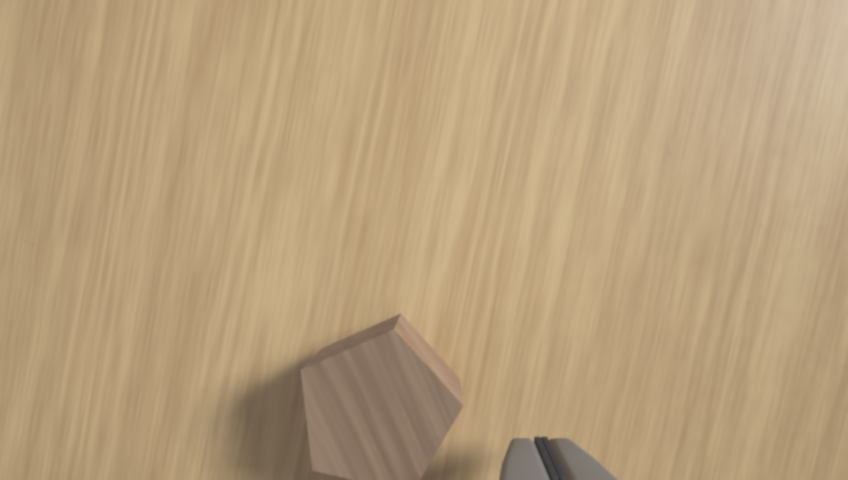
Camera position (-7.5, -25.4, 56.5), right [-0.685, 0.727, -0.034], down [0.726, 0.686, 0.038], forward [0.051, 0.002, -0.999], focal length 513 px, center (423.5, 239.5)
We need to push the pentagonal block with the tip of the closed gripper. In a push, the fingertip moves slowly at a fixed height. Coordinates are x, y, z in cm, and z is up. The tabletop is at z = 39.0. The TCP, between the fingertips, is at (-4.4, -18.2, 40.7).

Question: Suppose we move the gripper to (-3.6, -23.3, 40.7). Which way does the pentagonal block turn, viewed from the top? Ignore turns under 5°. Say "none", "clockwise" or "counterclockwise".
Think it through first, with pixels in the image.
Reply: The push goes from (540, 448) to (402, 355).
In the image, it goes mostly left.
The center of mass is at (381, 398). Projected to the push's height, it's at (379, 403).
The push's line passes above the center of mass.
Pushing left, above the center of mass, turns it counterclockwise.
Answer: counterclockwise

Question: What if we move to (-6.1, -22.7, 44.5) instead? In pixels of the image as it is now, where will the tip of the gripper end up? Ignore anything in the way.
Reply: (485, 339)

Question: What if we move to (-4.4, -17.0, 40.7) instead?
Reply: (568, 474)
